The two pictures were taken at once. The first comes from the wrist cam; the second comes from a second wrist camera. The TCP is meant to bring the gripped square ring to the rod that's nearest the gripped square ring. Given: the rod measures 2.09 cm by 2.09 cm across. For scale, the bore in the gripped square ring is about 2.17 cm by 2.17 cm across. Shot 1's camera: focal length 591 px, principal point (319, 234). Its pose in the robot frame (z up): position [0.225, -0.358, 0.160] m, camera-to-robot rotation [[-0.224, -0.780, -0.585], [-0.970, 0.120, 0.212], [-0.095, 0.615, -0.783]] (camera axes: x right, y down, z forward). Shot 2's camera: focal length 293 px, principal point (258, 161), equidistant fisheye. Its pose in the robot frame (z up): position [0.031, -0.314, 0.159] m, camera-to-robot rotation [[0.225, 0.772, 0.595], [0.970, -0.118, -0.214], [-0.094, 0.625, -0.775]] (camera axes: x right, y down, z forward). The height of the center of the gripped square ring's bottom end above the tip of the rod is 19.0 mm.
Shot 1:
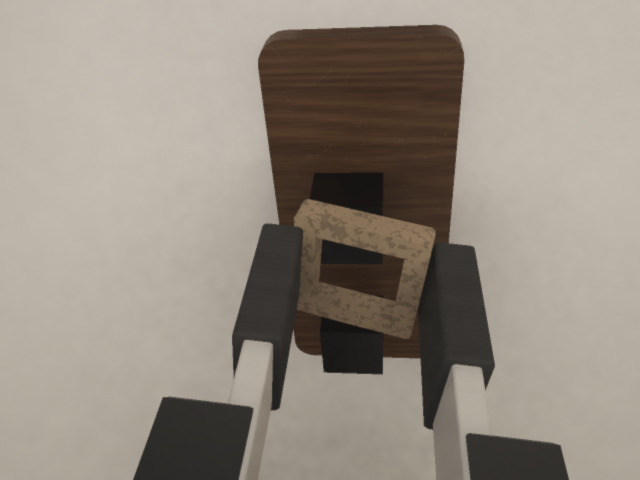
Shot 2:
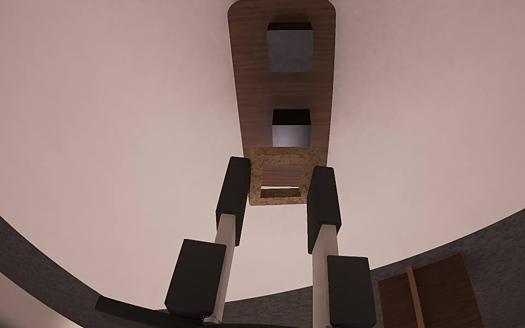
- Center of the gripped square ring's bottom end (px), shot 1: (361, 262)
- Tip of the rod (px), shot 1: (346, 236)
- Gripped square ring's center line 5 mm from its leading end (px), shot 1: (356, 275)
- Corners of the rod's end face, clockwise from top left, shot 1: (307, 207), (382, 207), (382, 264), (313, 263)
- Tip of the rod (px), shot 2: (291, 141)
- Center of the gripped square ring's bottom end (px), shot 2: (281, 172)
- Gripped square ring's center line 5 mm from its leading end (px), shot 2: (282, 179)
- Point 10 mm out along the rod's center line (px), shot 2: (291, 152)
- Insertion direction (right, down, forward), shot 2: [0.09, -0.63, 0.77]
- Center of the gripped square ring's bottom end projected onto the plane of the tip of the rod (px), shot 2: (282, 150)
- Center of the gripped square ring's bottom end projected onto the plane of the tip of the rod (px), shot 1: (364, 218)
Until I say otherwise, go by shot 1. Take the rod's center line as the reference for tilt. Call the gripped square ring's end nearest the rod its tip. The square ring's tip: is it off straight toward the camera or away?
Toward, by 1.9°.
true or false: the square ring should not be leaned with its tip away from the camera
false
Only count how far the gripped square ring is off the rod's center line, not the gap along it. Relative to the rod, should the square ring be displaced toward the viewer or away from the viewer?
Away from the viewer
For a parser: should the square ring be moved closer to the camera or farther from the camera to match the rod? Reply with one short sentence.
It should be moved farther from the camera.
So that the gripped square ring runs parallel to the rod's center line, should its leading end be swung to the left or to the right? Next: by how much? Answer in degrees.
Left, 11.3 degrees
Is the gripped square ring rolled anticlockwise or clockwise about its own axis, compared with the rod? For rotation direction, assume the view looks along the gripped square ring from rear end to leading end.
Clockwise
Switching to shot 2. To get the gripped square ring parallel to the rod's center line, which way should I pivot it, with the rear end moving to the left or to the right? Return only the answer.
Left
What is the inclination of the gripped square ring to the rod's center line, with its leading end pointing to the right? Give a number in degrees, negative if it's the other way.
-11.4
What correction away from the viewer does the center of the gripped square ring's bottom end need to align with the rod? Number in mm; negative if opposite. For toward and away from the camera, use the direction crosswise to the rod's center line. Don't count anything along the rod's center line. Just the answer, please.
-6.8
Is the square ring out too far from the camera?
Yes
